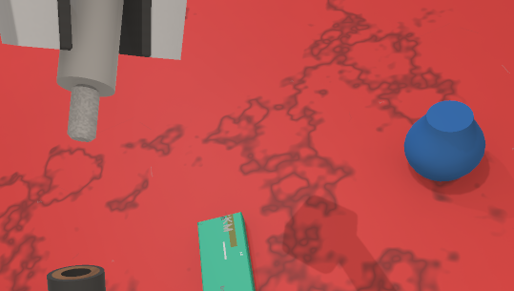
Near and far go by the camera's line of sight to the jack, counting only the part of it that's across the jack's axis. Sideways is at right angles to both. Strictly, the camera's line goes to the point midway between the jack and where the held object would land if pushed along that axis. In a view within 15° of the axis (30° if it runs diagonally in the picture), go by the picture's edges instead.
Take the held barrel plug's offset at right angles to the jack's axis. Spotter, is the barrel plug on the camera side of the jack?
Yes
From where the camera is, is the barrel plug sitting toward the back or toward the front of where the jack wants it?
front
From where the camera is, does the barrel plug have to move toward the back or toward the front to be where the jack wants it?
back
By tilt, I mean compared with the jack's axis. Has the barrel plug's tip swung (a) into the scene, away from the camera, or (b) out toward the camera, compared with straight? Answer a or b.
b
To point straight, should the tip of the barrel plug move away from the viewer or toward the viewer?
away
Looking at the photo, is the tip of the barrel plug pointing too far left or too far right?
It's pointing too far left.
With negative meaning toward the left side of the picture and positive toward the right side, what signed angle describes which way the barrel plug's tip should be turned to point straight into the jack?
+9°
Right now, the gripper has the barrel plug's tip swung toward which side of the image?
Left
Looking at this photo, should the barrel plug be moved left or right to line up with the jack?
It should be moved left.
